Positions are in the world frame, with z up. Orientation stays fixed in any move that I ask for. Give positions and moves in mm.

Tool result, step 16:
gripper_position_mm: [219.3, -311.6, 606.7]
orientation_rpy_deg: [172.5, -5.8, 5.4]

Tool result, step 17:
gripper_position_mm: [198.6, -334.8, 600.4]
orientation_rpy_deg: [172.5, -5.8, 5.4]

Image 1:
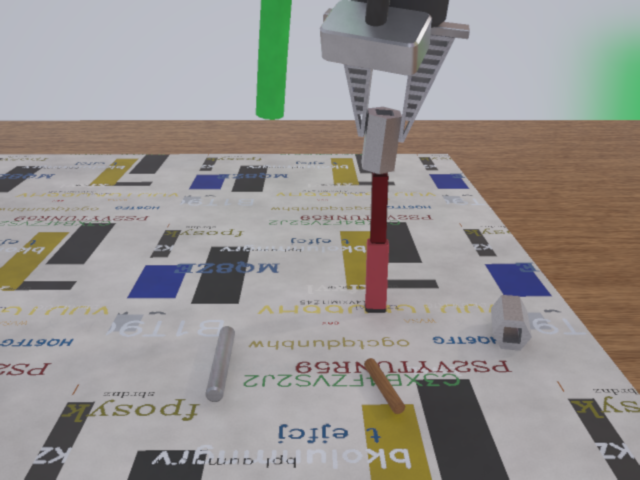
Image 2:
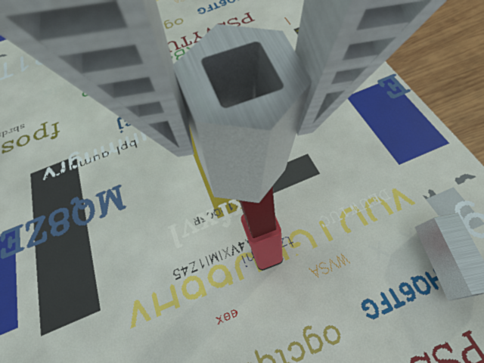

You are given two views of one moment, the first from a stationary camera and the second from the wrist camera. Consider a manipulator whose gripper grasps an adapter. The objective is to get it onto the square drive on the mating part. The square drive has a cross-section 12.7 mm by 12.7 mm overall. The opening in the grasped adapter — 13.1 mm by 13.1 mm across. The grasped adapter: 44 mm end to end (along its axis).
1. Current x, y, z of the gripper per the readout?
[198.6, -334.8, 600.4]
